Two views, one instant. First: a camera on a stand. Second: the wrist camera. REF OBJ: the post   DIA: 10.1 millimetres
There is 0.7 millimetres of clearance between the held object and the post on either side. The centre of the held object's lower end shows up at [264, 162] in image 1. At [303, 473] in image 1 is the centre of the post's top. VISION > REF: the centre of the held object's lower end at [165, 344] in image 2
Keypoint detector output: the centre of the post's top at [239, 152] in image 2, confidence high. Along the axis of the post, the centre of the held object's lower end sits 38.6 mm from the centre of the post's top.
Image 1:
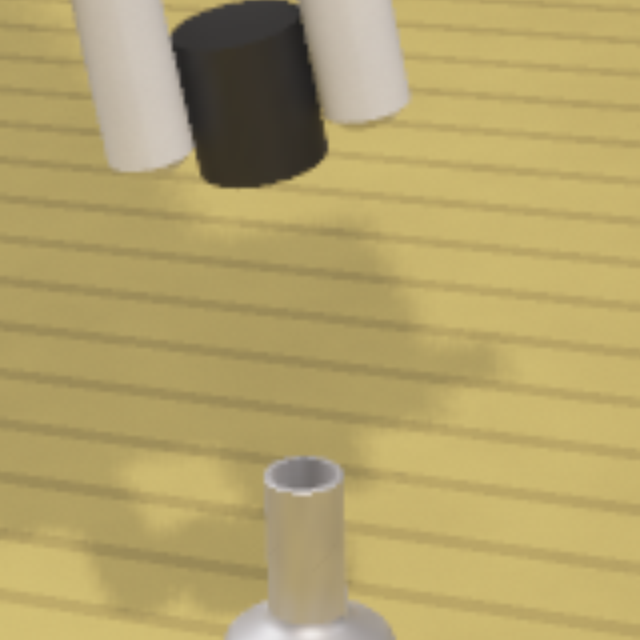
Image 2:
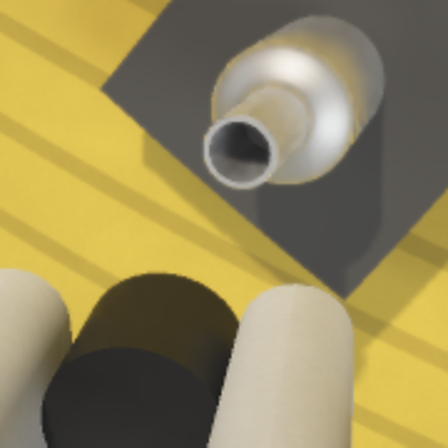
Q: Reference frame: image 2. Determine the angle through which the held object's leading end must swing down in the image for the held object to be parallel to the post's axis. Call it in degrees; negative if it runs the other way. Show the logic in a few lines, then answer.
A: Leading end at [165, 344]
10 mm back along its center line: [149, 386]
If it were straight, that would be at [132, 383]
The difference has a component of 2.2 px down in the image
At about 9.39 px/mm, that's 2.2 / 9.39 = 0.2 mm
Its back end leans asin(0.2 / 10) = 1° that way, so its leading end points up in the image
=> 1
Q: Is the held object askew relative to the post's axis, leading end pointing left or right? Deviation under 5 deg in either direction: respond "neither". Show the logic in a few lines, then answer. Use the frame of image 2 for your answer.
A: Leading end at [165, 344]
10 mm back along its center line: [149, 386]
If it were straight, that would be at [132, 383]
The difference has a component of 15.9 px right
At about 10.22 px/mm, that's 15.9 / 10.22 = 1.6 mm
Its back end leans asin(1.6 / 10) = 9° that way, so its leading end points left
=> Left
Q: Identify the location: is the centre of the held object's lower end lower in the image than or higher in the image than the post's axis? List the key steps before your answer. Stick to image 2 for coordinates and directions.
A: Leading end at [165, 344], post at [239, 152]
Gap along the axis ≈ 38.6 mm
Pushed straight on, it lands at [258, 234]
Its miss has a component of 81.2 px down in the image
Scale that way ≈ 7.3 px/mm
Offset = 81.2 / 7.3 = 11.1 mm
=> Lower
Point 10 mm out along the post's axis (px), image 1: [300, 403]
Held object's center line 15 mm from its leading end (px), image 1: [240, 52]
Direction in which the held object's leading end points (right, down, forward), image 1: [0.26, 0.89, 0.37]
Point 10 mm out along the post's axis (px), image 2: [218, 171]
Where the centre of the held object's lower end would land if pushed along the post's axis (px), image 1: [275, 435]
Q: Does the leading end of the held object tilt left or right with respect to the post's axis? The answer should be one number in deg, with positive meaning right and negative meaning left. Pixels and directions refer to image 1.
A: 9
